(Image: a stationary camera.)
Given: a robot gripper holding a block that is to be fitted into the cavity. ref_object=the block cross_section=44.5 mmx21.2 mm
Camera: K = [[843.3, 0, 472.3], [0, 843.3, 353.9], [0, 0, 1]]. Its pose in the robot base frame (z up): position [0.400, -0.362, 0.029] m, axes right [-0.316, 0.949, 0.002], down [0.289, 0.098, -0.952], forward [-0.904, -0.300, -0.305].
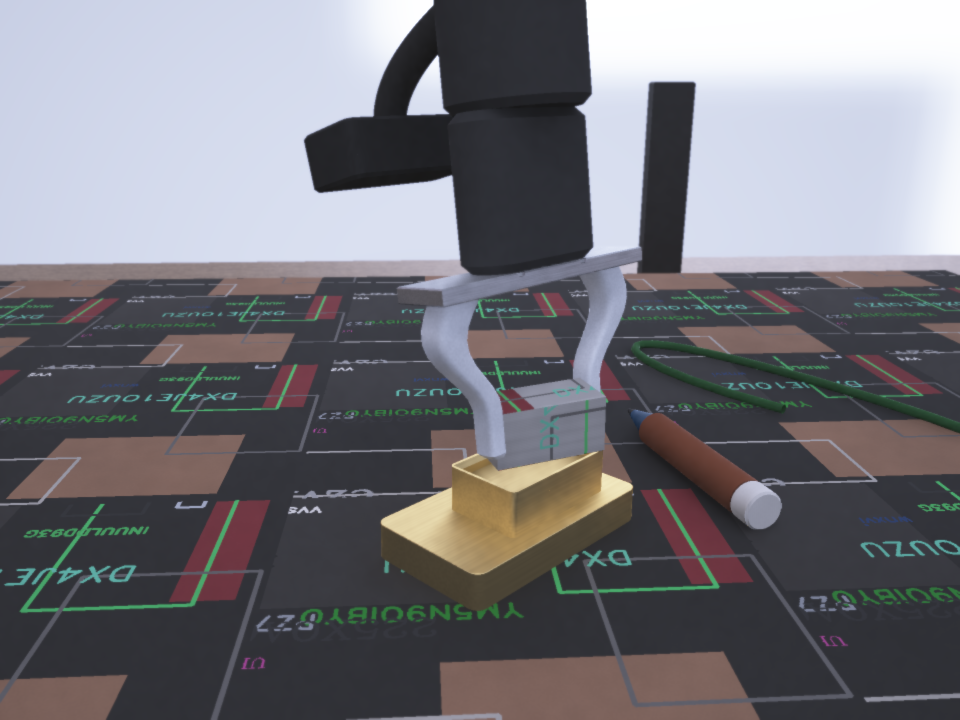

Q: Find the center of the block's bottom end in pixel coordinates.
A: (540, 449)

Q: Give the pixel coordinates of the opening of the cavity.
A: (529, 456)

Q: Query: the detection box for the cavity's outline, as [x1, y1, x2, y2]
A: [460, 429, 595, 488]

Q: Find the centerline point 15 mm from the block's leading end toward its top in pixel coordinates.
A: (540, 414)

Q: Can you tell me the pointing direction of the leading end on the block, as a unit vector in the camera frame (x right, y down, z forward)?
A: [0.02, 0.94, 0.33]

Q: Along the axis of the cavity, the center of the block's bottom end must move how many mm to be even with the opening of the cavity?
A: 11.5 mm

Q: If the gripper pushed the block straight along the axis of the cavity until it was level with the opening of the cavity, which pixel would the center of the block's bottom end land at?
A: (539, 476)

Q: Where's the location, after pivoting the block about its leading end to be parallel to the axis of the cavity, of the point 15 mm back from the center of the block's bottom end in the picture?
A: (541, 413)

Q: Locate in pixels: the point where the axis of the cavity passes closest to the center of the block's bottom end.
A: (529, 430)

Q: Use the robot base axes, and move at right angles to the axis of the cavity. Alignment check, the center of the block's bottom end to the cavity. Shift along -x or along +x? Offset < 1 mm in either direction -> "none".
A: -x

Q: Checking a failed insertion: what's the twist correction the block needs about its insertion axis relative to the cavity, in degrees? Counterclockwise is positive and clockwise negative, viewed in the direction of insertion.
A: 25°

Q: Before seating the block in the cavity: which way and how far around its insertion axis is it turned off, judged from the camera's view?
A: clockwise 25°

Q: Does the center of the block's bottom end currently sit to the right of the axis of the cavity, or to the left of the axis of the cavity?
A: right

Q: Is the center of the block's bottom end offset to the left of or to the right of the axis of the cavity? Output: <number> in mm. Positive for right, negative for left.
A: 4.4

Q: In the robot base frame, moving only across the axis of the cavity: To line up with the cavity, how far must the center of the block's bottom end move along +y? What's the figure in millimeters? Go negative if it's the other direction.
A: -8.7

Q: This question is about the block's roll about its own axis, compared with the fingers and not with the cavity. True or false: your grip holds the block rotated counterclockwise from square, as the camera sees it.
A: False

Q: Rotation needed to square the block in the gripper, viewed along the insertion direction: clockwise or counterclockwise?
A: Counterclockwise

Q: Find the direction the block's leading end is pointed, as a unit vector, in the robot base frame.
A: [-0.04, 0.01, -1.00]

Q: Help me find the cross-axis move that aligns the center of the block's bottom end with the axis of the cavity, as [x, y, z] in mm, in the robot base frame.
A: [-16.8, -8.7, 0.0]

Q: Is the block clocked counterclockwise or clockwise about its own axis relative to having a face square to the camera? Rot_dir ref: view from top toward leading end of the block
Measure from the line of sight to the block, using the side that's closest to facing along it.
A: counterclockwise

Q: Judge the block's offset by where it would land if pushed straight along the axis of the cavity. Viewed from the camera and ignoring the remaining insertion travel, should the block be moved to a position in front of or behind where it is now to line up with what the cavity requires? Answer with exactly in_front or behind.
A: behind

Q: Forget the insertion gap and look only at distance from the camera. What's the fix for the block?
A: Move it away from the camera.

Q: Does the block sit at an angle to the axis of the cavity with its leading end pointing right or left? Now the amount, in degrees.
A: 1° right

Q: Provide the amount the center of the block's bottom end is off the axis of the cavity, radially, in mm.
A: 18.9
